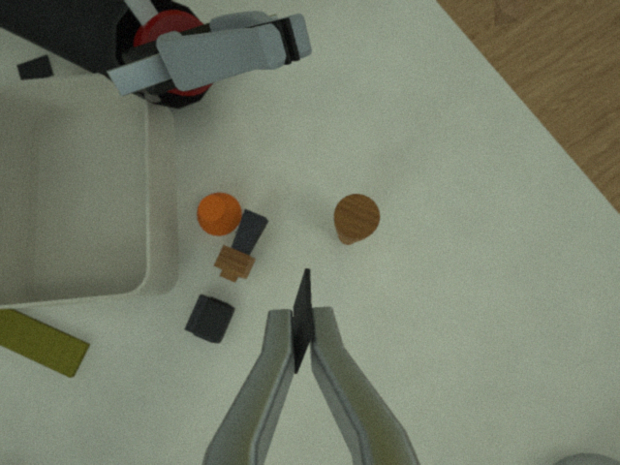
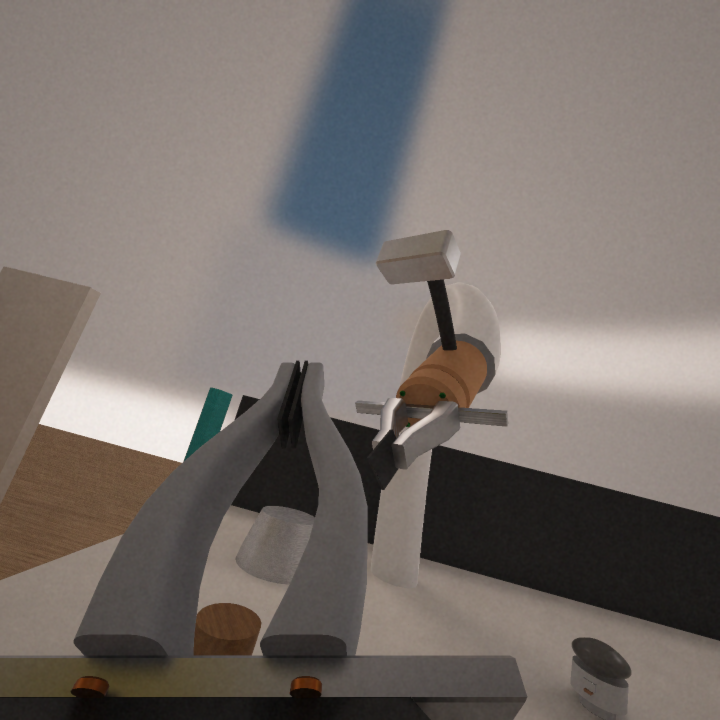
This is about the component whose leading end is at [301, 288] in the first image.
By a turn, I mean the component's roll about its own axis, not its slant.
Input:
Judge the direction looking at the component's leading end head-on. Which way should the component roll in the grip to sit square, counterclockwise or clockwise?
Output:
Clockwise
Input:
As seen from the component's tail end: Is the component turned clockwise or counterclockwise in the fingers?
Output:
Clockwise
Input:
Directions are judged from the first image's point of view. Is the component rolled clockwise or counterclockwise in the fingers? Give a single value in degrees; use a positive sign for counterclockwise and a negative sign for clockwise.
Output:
-13
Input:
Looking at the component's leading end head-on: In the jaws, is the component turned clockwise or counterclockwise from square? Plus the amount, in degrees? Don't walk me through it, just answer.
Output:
Counterclockwise, 13 deg
